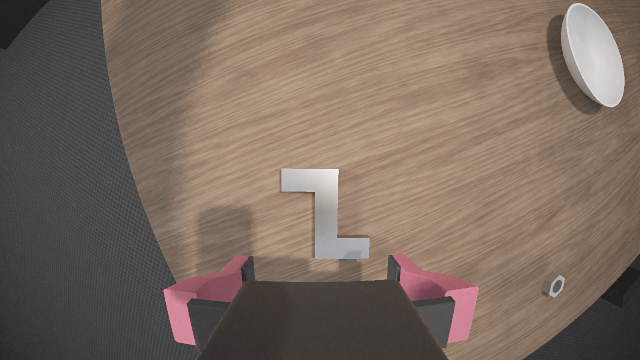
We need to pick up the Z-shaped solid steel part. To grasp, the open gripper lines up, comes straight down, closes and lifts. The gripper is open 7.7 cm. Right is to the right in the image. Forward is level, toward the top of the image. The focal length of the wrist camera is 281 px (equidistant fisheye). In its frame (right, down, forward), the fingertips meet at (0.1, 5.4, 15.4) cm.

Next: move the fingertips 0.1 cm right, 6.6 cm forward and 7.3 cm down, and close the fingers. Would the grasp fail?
Yes.

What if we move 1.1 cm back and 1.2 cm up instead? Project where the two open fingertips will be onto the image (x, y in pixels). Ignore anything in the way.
(251, 299) and (390, 298)

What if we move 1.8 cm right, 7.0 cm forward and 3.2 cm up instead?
(272, 147) and (445, 148)
